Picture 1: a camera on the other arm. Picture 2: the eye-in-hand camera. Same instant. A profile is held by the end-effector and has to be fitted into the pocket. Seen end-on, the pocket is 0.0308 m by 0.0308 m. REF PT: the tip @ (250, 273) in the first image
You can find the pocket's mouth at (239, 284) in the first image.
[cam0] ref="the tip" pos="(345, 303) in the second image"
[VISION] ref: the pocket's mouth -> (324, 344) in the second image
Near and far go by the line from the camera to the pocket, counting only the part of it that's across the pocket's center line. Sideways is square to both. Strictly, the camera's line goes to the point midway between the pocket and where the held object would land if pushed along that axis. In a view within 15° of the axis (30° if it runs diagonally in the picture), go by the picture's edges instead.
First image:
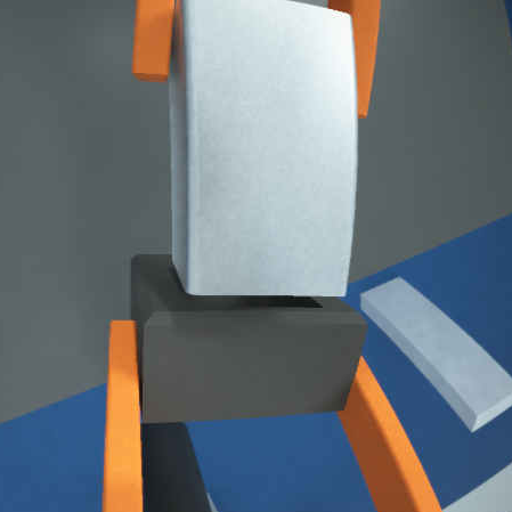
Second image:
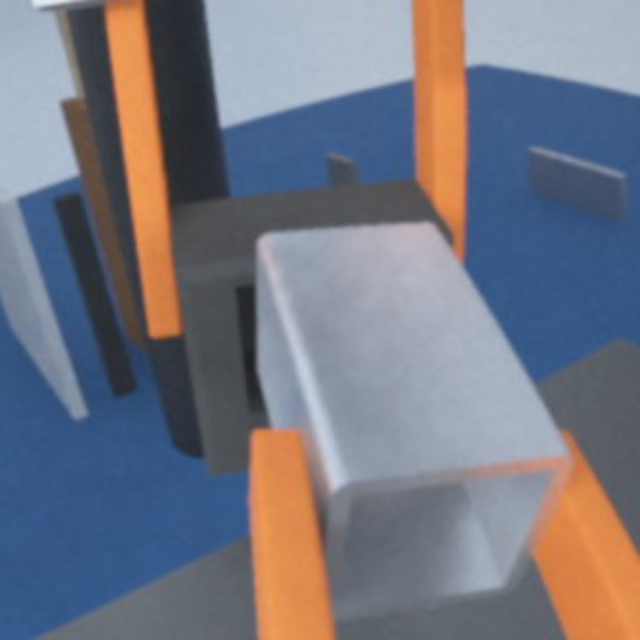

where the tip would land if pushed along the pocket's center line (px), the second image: (336, 281)
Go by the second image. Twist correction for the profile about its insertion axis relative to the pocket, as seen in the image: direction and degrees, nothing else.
counterclockwise 3.5°
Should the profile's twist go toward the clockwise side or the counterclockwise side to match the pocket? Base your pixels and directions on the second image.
counterclockwise
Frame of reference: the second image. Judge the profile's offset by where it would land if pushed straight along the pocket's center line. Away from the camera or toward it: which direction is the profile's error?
Toward the camera.
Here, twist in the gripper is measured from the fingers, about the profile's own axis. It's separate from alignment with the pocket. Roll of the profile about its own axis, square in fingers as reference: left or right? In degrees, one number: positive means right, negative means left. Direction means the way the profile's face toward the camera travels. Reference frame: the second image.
-2.7
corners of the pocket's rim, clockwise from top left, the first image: (167, 267), (273, 269), (324, 307), (188, 307)
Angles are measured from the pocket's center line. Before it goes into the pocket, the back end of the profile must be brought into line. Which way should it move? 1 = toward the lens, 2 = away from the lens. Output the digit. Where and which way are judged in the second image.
1
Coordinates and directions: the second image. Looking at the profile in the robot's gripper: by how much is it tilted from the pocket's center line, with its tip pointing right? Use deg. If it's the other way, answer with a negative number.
-0.9
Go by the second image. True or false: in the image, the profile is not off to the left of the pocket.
True
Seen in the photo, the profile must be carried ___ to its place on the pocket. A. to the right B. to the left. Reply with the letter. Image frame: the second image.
B
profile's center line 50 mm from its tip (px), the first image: (250, 29)
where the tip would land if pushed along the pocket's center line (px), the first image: (247, 304)
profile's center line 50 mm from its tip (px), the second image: (437, 543)
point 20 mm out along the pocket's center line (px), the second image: (347, 417)
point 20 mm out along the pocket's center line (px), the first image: (245, 201)
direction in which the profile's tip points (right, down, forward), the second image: [-0.11, -0.75, 0.66]
